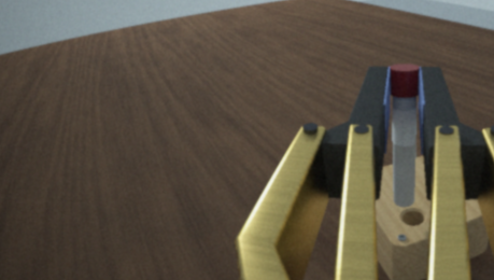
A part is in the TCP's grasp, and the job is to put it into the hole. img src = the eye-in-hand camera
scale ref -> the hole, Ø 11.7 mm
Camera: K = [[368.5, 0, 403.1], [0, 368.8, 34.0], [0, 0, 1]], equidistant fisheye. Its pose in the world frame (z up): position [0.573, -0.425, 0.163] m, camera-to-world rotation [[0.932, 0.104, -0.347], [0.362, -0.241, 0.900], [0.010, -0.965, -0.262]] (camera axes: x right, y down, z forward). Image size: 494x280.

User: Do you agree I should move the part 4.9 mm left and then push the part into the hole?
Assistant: Not yet. That move goes the wrong way. Swing the part's rear end 6° towards the camera, pivoting on its bottom. Shift the part 4.9 mm right. Then push it straight in.
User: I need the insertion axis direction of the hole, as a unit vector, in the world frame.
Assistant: [0.00, 0.00, -1.00]
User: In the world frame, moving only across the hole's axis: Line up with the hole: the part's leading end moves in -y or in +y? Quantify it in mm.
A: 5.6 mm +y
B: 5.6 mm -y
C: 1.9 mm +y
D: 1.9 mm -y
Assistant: C
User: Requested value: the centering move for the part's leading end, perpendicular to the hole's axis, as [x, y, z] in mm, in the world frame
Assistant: [4.5, 1.9, 0.0]
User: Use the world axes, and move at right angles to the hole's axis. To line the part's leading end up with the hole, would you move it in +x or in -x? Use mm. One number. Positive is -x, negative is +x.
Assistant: -4.5
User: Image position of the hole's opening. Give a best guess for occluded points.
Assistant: (413, 216)
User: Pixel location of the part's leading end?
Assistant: (404, 201)
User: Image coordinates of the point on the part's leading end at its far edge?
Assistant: (404, 196)
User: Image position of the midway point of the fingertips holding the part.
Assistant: (404, 88)
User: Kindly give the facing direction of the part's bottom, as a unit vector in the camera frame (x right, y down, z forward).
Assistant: [0.00, 0.99, 0.15]
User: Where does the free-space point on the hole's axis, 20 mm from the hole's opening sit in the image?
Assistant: (414, 187)
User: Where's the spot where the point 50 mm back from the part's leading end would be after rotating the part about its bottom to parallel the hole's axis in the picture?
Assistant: (405, 114)
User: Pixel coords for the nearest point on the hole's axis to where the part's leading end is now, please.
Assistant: (413, 201)
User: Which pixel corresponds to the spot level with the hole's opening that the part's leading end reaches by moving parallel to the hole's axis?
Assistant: (403, 216)
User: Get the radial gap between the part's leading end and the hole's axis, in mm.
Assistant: 4.9 mm
